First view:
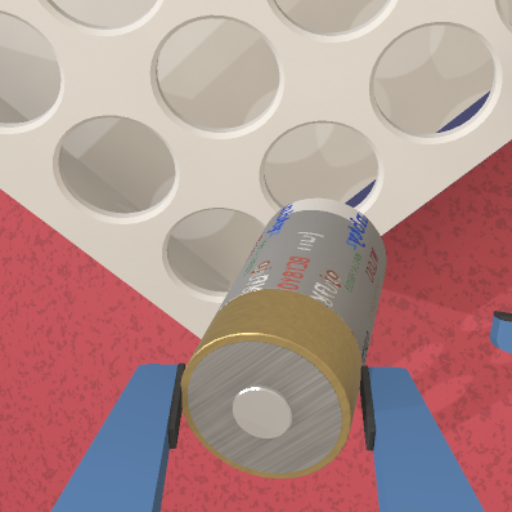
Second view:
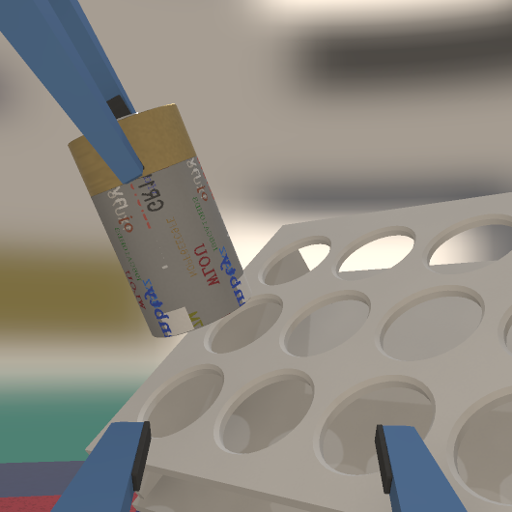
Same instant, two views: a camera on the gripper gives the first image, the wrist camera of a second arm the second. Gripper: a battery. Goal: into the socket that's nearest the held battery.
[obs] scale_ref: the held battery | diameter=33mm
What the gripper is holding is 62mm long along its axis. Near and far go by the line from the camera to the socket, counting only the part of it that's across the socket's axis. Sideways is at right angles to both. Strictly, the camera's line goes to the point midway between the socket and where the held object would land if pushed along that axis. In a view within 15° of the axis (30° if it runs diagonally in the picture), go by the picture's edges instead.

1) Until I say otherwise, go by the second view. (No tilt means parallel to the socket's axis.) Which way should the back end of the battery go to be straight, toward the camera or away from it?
Toward the camera, by 11°.
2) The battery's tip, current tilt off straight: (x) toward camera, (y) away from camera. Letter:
x
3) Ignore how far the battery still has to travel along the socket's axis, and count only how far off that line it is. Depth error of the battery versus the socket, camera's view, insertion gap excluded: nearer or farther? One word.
farther
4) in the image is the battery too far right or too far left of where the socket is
too far right
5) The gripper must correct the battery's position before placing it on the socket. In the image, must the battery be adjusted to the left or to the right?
To the left
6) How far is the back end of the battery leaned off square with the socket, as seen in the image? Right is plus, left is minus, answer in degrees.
10°
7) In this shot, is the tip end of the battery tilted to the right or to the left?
It's tilted to the left.
